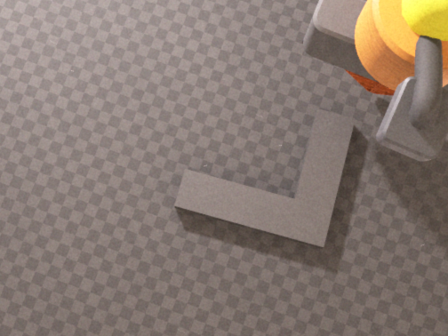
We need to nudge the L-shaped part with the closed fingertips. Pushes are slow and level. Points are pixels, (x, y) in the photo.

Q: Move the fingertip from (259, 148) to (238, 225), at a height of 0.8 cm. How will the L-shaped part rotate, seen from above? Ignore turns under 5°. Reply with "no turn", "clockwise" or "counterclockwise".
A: counterclockwise
